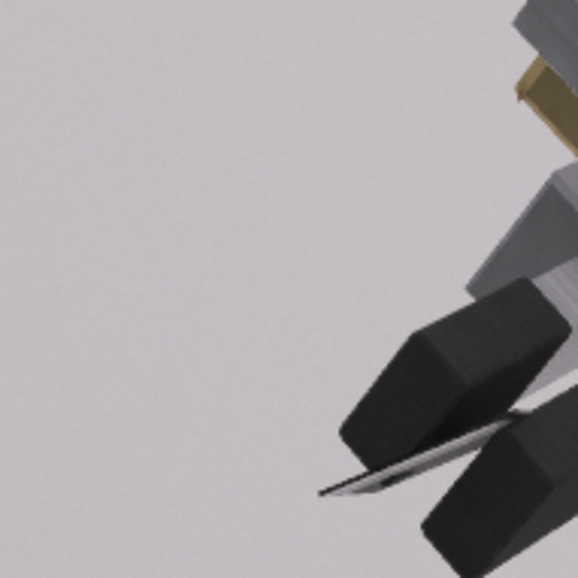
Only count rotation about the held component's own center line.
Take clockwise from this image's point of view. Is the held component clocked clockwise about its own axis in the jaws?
Yes
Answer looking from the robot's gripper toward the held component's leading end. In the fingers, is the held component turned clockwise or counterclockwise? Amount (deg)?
Counterclockwise, 21 degrees
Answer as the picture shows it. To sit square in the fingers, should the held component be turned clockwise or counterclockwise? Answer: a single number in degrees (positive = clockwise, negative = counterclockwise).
-21
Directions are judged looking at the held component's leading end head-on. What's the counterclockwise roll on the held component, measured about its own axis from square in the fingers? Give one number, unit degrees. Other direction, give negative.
-21
